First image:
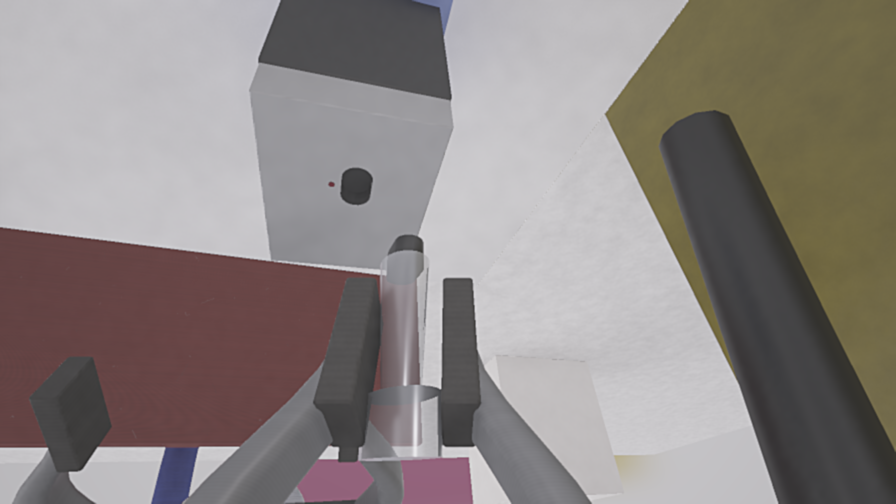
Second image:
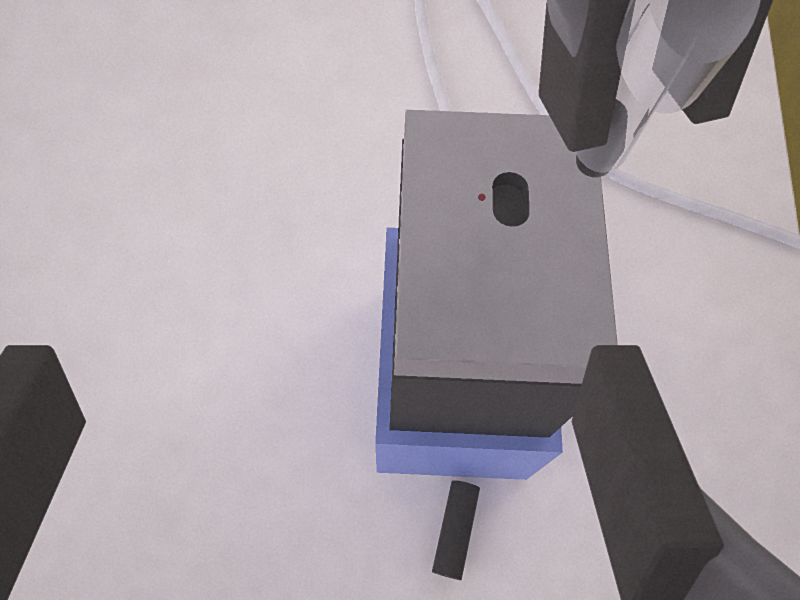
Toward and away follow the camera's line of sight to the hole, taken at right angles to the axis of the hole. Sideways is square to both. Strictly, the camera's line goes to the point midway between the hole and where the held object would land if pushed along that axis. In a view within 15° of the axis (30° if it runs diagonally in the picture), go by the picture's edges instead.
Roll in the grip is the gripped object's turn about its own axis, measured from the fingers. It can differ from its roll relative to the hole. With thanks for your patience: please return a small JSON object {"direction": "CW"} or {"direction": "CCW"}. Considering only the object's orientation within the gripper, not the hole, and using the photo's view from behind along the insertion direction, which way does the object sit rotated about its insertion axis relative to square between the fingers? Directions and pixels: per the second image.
{"direction": "CW"}

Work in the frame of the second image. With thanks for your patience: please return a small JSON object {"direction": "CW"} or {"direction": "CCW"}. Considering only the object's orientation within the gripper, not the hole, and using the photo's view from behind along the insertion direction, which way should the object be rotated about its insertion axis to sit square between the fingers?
{"direction": "CCW"}

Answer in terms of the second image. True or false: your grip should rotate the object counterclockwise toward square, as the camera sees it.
True

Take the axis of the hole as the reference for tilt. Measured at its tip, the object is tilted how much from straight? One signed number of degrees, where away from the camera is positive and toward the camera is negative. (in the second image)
+8.5°

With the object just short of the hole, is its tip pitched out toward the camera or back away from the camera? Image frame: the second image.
Back away from the camera

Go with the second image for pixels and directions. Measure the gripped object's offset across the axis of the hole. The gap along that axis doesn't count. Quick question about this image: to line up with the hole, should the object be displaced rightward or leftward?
It should be displaced leftward.

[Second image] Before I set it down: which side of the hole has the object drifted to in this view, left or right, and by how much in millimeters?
Right, 14 millimeters

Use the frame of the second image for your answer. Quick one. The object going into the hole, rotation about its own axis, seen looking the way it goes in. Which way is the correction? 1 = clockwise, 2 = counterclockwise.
2

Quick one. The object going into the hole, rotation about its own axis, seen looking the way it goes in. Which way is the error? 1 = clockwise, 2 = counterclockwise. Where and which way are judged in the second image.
1
